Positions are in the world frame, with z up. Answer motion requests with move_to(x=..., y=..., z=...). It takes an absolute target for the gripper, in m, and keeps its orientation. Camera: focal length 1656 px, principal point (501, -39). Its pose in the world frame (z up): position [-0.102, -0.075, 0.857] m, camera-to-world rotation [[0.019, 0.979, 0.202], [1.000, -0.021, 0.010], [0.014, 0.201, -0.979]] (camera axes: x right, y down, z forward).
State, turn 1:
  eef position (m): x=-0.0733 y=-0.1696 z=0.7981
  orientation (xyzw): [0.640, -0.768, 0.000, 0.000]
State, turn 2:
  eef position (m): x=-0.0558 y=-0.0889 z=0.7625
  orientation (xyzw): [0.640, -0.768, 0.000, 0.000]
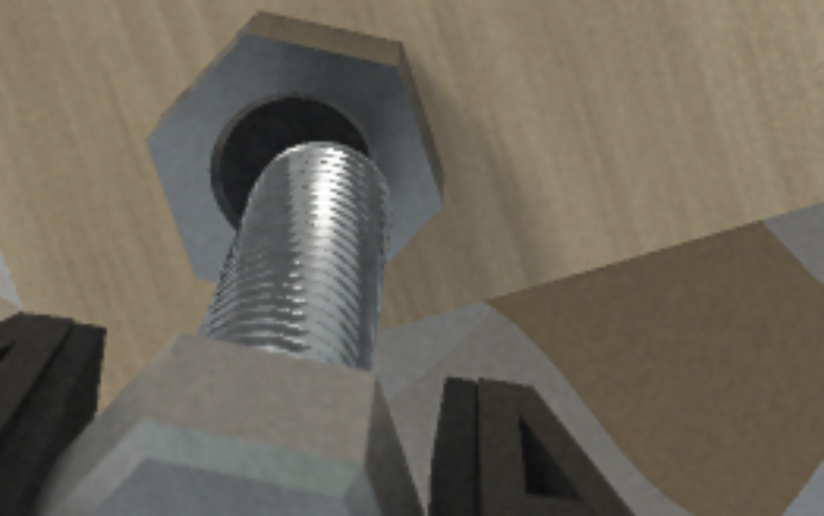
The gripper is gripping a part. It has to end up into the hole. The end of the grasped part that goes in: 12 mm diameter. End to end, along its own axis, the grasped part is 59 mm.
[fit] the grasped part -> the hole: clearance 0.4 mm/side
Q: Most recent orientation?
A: [0.640, -0.768, 0.000, 0.000]
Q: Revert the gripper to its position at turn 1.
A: move_to(x=-0.0733, y=-0.1696, z=0.7981)
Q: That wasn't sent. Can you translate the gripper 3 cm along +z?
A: move_to(x=-0.0558, y=-0.0889, z=0.7925)
